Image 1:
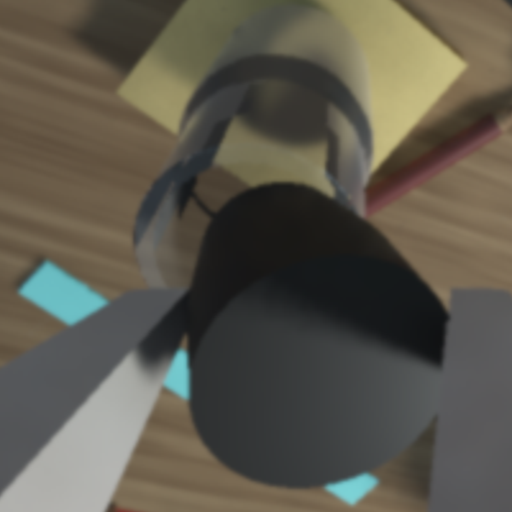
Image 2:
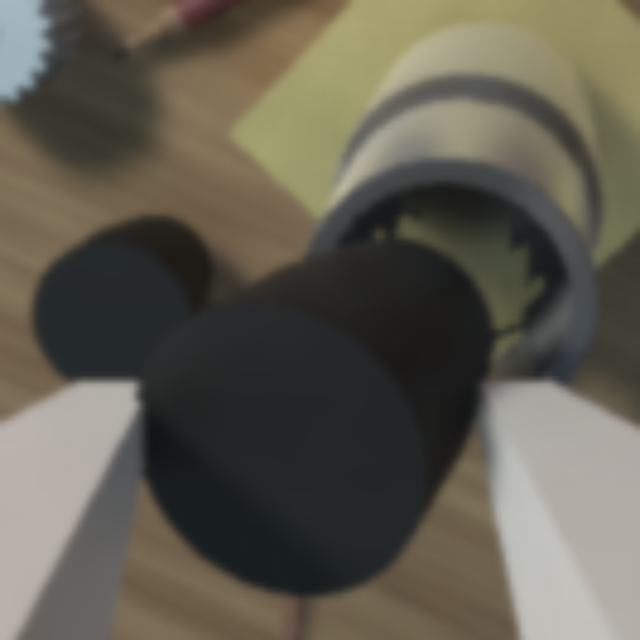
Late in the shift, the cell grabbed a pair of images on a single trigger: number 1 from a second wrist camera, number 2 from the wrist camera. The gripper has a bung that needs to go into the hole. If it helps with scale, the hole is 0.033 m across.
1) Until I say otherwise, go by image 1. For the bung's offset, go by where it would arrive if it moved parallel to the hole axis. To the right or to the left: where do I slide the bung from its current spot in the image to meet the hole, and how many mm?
To the left, 5 mm
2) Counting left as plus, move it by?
5 mm
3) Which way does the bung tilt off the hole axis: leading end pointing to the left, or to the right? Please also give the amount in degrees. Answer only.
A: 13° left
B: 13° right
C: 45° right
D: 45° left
A
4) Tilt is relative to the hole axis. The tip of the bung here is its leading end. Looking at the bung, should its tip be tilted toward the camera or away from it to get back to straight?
toward
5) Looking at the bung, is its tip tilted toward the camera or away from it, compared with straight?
away
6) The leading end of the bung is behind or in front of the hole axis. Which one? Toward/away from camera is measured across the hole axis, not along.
In front
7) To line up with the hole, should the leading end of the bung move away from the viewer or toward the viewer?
Away
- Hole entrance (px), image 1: (252, 250)
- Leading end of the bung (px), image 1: (279, 252)
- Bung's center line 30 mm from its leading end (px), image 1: (315, 340)
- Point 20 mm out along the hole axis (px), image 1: (236, 309)
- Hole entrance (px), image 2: (445, 302)
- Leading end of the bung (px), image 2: (399, 331)
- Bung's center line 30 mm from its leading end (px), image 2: (308, 420)
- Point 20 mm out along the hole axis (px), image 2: (434, 354)
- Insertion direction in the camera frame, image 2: [0.15, -0.29, 0.95]
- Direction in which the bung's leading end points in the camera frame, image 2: [0.39, -0.30, 0.87]
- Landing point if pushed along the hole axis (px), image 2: (403, 316)
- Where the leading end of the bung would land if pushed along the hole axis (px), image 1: (282, 237)
